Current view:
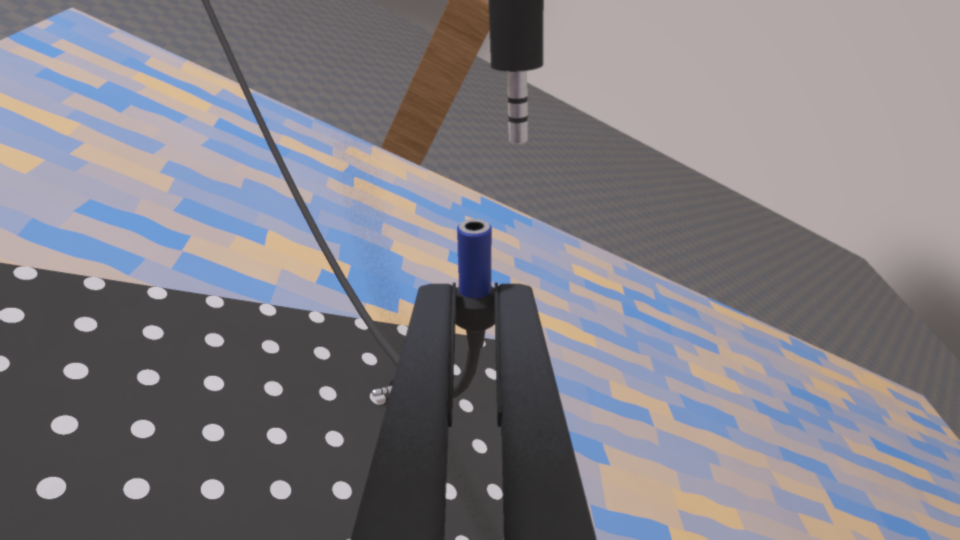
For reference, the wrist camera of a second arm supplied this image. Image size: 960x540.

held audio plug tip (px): [518, 142]
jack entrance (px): [474, 226]
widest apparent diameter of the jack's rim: 20 px
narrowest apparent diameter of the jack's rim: 9 px
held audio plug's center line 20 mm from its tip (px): [516, 29]
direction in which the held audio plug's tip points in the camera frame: [0.05, 0.86, 0.51]
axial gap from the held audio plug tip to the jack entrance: 16.8 mm
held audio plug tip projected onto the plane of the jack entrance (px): [516, 222]
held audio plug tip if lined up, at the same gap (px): [473, 146]
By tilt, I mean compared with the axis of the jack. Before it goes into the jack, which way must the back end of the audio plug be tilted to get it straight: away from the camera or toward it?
The back end must be tilted 2° toward the camera.
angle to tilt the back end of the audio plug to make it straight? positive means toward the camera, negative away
+2°
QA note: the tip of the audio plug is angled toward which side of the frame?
Right
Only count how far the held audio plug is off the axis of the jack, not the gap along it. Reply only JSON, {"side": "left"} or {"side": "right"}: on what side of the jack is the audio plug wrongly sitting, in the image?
{"side": "right"}
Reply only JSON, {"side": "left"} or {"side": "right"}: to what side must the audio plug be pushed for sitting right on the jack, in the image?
{"side": "left"}
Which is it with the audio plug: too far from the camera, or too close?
Too far from the camera, 1.8 mm.
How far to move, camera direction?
1.8 mm toward the camera.
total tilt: 3°
